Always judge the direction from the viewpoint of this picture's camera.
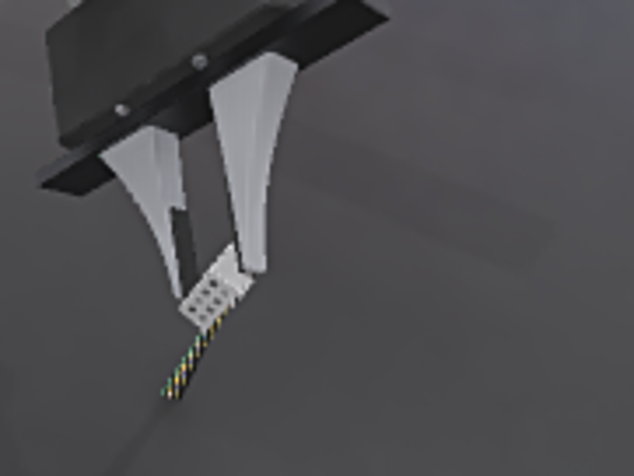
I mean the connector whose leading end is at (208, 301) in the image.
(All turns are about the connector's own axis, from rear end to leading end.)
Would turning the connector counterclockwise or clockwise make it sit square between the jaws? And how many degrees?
Clockwise, 21°
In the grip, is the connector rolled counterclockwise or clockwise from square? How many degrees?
Counterclockwise, 21°
